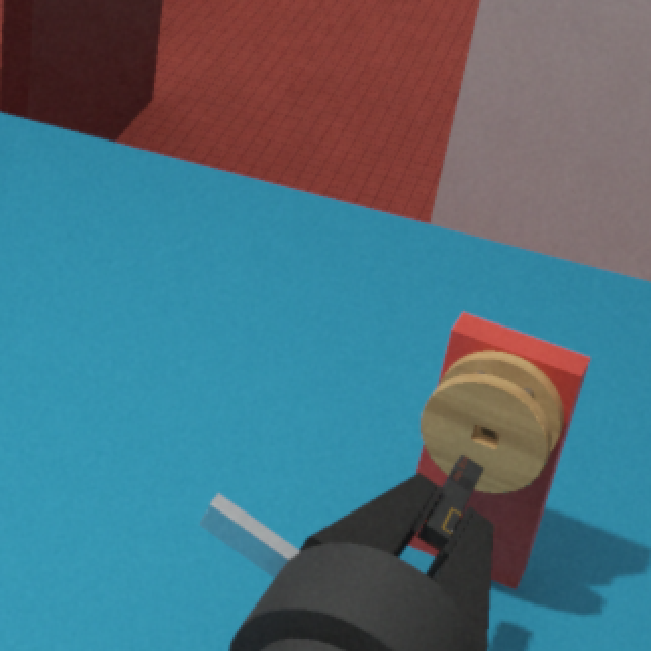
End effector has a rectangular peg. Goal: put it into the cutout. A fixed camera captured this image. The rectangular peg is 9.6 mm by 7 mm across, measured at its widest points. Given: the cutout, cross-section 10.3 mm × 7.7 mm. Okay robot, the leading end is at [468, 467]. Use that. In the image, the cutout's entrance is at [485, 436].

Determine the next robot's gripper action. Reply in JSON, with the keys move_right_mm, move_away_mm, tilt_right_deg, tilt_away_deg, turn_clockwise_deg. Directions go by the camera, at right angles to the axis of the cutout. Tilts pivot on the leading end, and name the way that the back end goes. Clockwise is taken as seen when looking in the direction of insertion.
{"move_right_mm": -0.2, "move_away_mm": 0.2, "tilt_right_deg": -1, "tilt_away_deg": 1, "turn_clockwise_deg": -16}
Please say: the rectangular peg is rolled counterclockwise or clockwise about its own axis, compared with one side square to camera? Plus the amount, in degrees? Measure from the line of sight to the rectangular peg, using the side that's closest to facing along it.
Clockwise, 7 degrees
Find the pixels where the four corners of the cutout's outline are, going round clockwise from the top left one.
[474, 423], [500, 433], [496, 449], [470, 439]
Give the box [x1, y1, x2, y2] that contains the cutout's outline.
[470, 423, 500, 449]
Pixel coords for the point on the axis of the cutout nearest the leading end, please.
[468, 467]
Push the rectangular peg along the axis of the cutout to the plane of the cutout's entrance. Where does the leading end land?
[486, 436]
